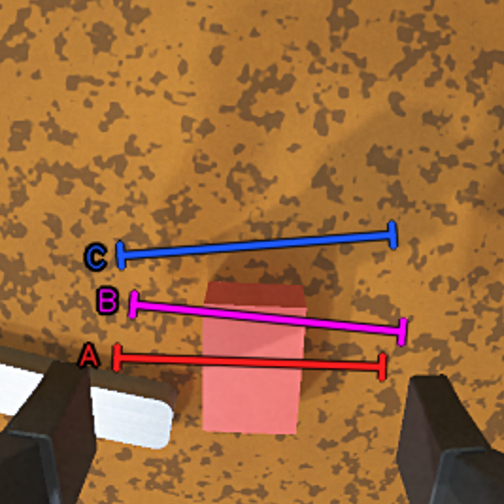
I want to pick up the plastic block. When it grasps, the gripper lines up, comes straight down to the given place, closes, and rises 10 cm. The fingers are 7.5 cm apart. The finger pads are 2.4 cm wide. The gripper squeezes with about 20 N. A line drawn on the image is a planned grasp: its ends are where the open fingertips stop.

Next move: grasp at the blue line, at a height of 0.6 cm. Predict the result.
A finger catches its edge, and pushes it aside.
